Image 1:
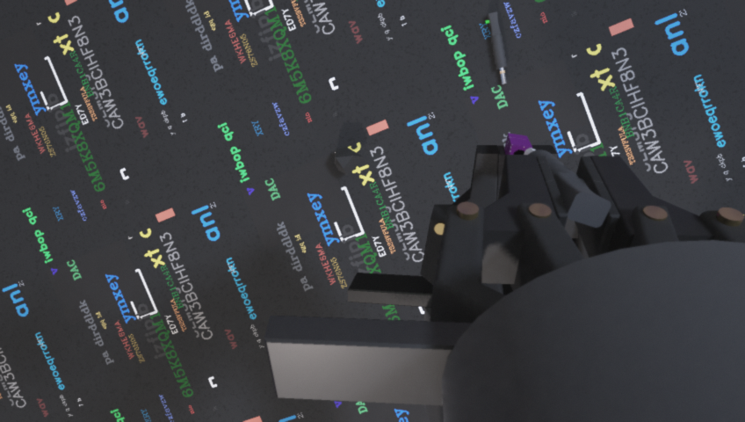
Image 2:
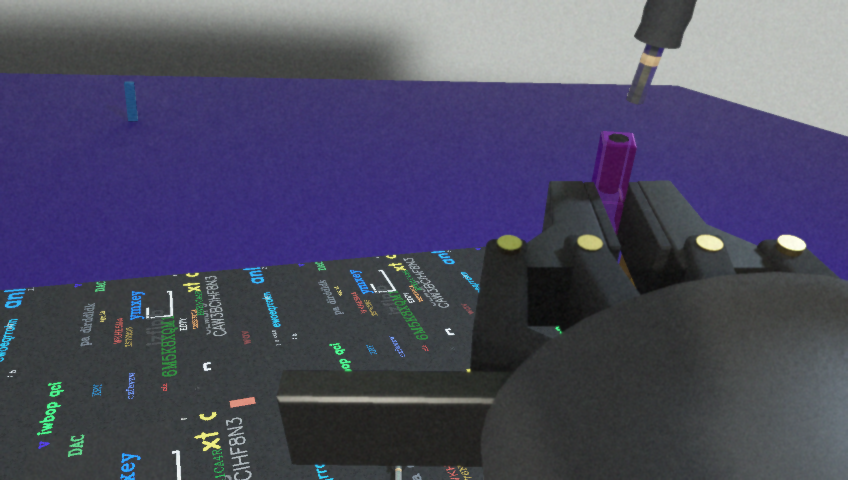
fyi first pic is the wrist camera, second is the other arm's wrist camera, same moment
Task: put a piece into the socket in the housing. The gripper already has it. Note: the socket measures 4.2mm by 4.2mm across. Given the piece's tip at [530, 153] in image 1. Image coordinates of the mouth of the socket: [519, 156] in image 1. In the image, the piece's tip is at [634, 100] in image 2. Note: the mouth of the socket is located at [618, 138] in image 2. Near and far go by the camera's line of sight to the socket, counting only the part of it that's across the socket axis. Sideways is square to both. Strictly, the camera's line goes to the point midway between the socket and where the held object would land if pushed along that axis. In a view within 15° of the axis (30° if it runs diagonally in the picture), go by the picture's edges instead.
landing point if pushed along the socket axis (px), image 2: [627, 133]
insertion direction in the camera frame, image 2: [0.01, 0.81, 0.59]
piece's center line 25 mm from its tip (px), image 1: [550, 173]
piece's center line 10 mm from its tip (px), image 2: [651, 55]
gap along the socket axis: 8 mm
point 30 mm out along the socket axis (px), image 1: [527, 177]
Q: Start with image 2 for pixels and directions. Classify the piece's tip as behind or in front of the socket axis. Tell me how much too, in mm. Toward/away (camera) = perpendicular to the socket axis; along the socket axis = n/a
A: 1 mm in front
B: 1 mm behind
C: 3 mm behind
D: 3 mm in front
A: C
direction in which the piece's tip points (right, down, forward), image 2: [-0.12, 0.79, 0.60]
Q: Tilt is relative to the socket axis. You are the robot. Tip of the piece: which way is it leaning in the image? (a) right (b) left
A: b
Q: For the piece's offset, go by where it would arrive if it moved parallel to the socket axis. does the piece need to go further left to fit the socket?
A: yes
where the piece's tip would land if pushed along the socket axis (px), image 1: [528, 149]
